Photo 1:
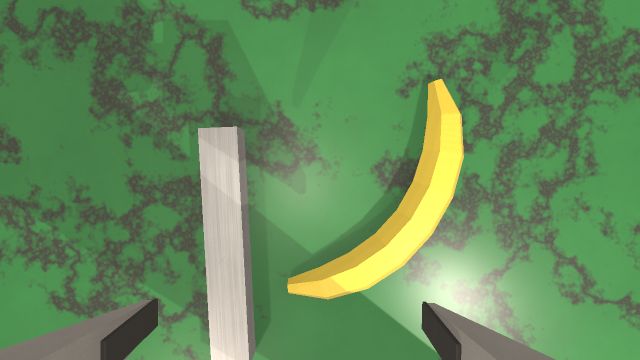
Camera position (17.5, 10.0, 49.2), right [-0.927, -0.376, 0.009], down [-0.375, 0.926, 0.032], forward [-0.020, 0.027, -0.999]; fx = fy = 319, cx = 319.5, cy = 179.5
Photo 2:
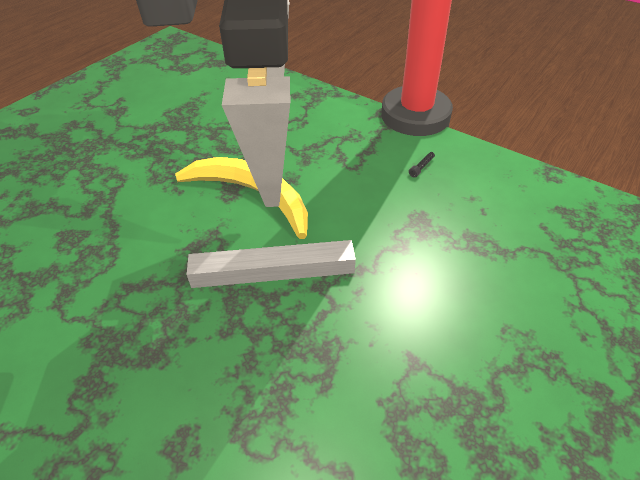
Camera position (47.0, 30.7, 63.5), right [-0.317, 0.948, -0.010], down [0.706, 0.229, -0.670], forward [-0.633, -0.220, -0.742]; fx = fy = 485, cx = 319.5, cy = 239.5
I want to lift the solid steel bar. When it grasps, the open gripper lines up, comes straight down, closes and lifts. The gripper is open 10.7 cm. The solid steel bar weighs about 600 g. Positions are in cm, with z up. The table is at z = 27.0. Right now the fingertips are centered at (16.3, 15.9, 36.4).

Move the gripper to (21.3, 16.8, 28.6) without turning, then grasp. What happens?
It's held firmly, and lifts cleanly.

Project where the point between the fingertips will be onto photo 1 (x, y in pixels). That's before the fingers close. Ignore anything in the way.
(222, 245)

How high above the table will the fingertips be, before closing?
1.6 cm

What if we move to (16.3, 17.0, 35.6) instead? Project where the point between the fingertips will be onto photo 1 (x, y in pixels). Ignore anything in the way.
(281, 331)

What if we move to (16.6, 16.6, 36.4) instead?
(275, 326)
